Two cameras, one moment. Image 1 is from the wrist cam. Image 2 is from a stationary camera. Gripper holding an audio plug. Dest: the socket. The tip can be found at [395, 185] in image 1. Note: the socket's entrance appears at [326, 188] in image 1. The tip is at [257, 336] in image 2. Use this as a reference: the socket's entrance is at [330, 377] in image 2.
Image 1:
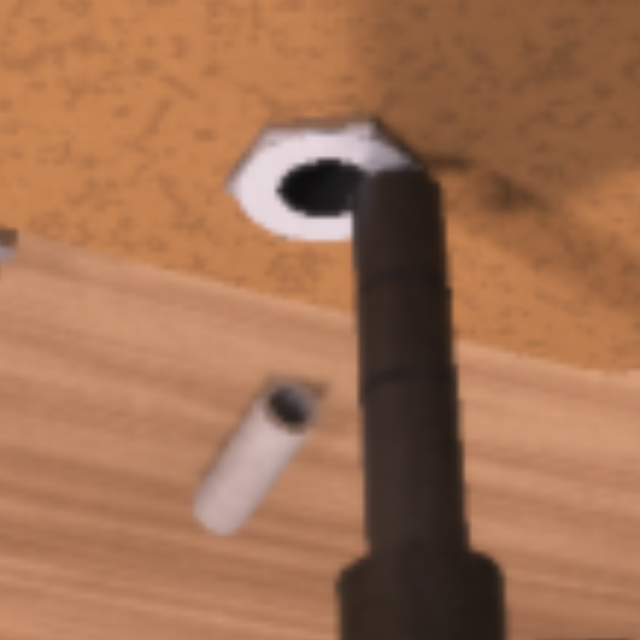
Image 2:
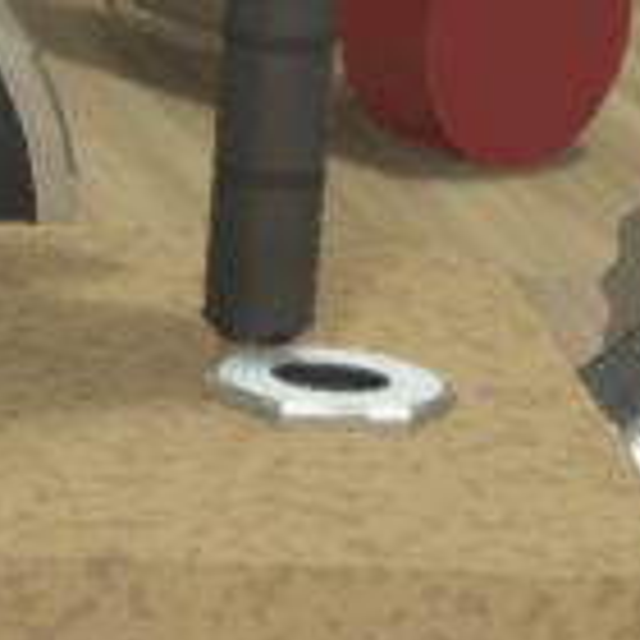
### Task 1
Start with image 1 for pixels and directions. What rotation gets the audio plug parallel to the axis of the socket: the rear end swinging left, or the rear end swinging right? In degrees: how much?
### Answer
0.0 degrees

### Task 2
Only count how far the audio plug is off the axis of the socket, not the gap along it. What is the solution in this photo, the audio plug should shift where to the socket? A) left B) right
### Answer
A

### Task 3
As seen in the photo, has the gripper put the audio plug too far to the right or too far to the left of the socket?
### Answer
It has put it too far to the right.

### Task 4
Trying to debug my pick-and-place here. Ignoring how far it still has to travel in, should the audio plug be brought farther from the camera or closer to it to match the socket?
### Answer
Farther
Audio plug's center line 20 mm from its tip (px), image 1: [411, 438]
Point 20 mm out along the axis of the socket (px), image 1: [335, 437]
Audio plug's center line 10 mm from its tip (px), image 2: [270, 159]
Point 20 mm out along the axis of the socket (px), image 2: [358, 20]
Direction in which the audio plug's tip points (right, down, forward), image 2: [-0.09, 0.92, 0.37]
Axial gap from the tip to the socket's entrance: 1.3 mm
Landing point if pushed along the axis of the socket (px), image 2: [255, 359]
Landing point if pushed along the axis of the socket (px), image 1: [395, 170]

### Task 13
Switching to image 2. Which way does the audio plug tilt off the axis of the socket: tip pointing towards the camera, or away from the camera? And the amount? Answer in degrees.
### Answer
0.0 degrees
